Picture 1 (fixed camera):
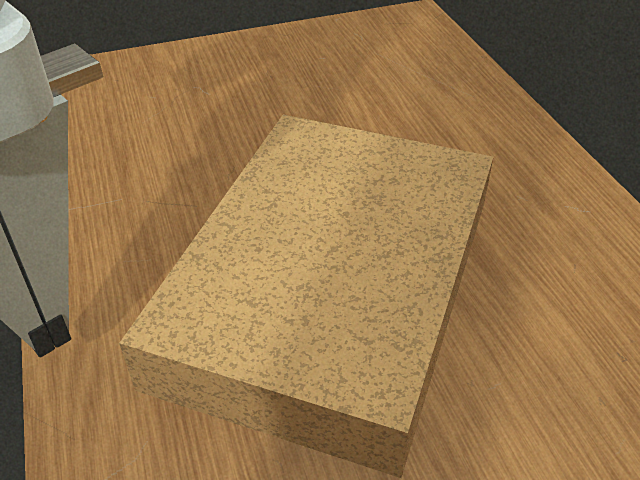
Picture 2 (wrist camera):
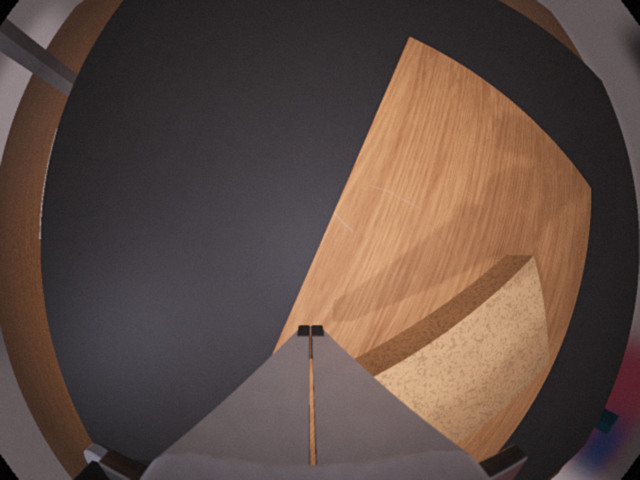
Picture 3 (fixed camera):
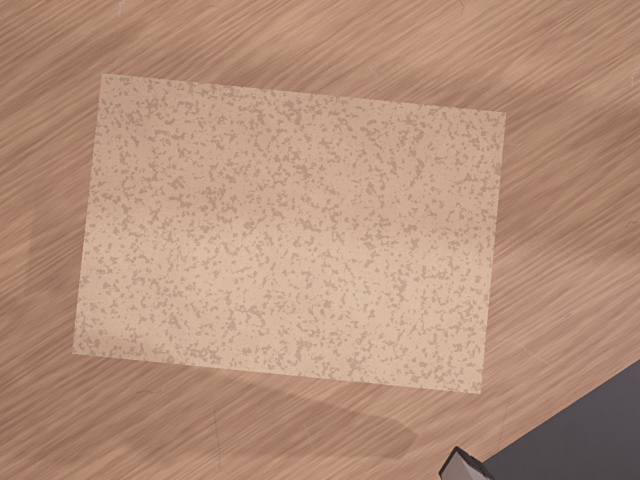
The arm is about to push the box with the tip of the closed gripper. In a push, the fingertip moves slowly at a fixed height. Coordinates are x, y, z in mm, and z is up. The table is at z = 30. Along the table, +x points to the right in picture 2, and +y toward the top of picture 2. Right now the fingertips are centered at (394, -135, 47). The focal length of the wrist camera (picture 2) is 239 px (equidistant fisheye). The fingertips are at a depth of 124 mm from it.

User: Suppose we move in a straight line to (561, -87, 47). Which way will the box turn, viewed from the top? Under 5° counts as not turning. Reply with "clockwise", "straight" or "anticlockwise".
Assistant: straight

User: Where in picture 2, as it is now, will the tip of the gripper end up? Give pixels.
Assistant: (532, 246)
